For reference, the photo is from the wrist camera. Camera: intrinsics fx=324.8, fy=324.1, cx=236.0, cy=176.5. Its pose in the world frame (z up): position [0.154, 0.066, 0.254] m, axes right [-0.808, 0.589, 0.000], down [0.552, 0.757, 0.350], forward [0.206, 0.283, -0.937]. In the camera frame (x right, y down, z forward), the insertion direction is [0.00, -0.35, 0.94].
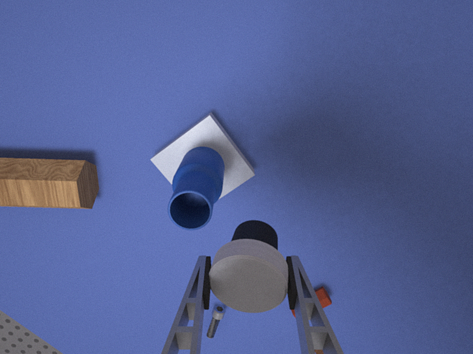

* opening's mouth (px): (189, 211)
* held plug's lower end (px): (255, 237)
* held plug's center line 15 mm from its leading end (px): (251, 260)
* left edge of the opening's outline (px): (169, 209)
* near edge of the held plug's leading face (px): (258, 220)
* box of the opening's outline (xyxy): [169, 192, 209, 228]
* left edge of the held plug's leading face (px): (234, 233)
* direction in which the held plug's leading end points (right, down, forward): [0.16, -0.48, 0.86]
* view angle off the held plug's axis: 39.9°
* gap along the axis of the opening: 32.2 mm
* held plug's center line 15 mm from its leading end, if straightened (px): (257, 256)
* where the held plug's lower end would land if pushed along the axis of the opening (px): (252, 207)

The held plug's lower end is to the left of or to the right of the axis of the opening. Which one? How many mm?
34.6 mm right

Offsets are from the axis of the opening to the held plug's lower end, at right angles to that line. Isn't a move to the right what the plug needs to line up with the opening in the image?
No

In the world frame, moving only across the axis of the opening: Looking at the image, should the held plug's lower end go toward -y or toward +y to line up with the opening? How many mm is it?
18.9 mm -y

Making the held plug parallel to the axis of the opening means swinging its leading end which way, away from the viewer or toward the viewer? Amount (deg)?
9.5° away

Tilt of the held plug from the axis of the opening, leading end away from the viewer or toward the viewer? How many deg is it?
9.5° toward

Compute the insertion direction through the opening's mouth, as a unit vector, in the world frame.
[0.00, 0.00, -1.00]

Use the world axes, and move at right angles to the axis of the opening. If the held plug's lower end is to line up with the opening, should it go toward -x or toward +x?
+x

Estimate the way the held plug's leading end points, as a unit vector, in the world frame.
[-0.22, -0.02, -0.98]

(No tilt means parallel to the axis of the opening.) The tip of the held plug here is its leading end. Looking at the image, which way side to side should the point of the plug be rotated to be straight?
Left

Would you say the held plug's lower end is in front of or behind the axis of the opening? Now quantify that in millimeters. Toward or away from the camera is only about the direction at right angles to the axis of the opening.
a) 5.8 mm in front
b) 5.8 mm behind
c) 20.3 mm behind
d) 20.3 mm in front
a

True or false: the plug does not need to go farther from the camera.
False
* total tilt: 12.8°
